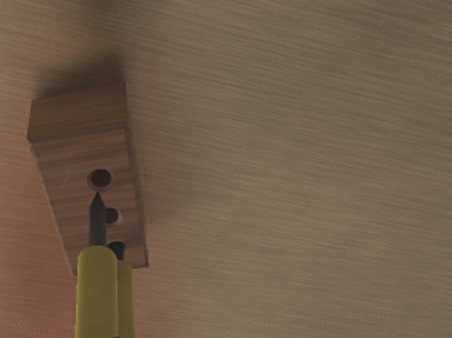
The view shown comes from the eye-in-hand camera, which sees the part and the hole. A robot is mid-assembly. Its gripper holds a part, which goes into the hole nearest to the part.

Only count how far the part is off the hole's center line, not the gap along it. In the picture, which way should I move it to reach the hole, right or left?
right
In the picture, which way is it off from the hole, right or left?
left
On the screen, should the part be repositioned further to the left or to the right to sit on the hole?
It should be repositioned further to the right.
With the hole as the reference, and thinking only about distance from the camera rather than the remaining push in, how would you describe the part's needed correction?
Closer to the camera
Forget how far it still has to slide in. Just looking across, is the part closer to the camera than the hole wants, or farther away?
farther away
